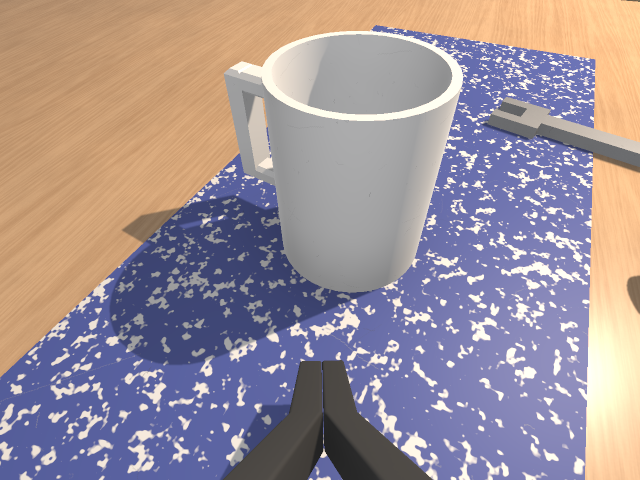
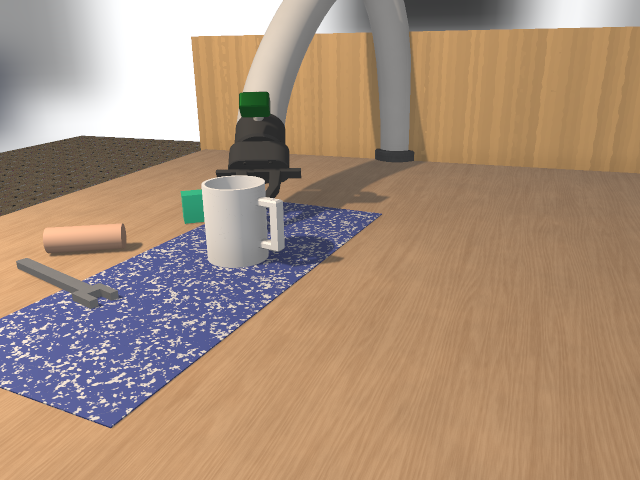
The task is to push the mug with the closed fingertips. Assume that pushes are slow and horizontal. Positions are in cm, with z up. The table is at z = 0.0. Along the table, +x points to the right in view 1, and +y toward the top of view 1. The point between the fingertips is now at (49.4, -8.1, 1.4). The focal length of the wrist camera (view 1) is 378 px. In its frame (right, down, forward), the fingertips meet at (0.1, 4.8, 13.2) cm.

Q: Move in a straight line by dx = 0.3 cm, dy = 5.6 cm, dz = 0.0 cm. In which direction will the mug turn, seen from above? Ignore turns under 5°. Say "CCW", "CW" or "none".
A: none

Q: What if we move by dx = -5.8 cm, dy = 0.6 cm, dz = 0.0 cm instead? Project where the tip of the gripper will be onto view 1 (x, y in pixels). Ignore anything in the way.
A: (160, 363)
